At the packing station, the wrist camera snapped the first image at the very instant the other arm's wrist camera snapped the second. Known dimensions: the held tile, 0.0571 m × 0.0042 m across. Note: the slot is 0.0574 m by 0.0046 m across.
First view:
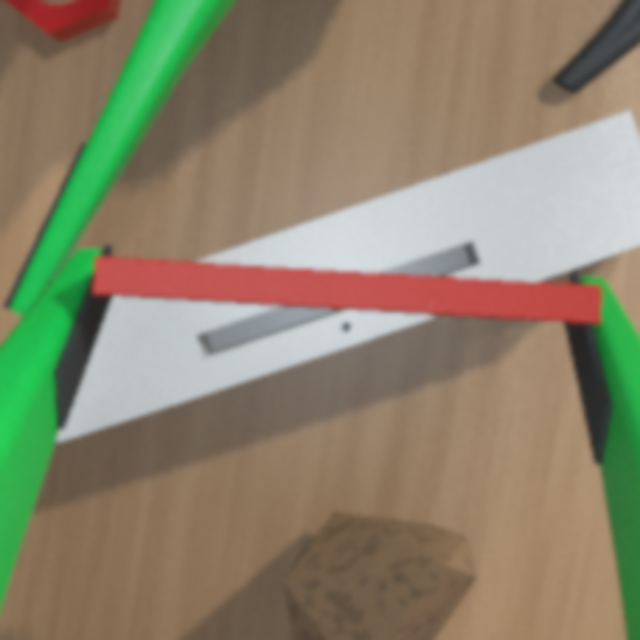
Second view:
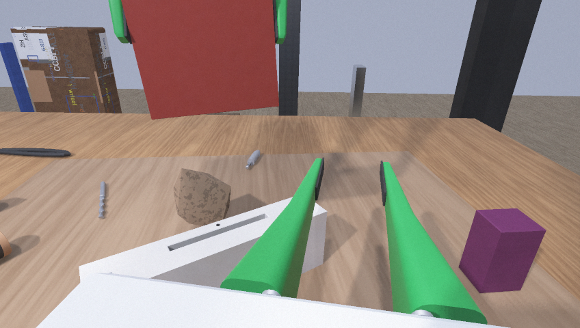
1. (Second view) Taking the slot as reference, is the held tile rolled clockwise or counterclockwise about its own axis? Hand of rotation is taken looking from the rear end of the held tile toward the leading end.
Clockwise
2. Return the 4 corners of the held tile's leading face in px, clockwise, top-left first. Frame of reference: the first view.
(130, 268), (511, 291), (509, 319), (128, 297)
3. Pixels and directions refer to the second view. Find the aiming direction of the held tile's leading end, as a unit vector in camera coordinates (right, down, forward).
[0.05, 0.89, 0.46]
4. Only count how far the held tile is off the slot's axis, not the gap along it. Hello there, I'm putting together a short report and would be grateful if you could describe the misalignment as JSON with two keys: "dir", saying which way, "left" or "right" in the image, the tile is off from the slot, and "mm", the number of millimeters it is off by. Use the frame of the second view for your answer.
{"dir": "right", "mm": 2}
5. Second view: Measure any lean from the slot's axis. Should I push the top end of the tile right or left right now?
Right
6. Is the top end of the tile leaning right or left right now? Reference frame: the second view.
Left
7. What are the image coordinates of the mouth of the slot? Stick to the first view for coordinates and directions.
(337, 300)
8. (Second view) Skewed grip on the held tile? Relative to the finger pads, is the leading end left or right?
Right
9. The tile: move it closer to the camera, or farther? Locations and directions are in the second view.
Farther
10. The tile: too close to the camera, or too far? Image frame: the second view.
Too close
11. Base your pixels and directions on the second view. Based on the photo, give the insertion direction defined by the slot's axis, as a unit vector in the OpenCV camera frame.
[-0.02, 0.91, 0.42]
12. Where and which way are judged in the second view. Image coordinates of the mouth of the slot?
(221, 230)
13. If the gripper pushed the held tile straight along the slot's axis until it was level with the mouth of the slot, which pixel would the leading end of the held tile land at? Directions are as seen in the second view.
(226, 232)
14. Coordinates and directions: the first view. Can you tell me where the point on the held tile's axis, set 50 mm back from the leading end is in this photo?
(348, 290)
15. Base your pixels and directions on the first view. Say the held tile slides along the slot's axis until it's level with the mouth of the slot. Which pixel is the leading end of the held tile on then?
(326, 288)
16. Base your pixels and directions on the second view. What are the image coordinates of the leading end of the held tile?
(217, 111)
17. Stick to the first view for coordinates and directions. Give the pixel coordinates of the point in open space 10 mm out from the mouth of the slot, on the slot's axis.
(337, 301)
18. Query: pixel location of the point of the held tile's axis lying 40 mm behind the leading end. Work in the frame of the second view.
(202, 16)
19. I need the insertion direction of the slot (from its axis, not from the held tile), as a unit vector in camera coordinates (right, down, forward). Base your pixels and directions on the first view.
[0.19, -0.01, 0.98]
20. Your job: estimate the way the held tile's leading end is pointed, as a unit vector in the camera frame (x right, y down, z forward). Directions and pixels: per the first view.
[0.11, 0.02, 0.99]
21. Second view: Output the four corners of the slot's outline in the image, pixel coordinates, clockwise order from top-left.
(167, 245), (265, 212), (268, 216), (169, 250)
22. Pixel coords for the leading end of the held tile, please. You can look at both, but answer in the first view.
(321, 294)
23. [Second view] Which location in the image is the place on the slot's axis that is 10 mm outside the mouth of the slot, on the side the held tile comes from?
(220, 214)
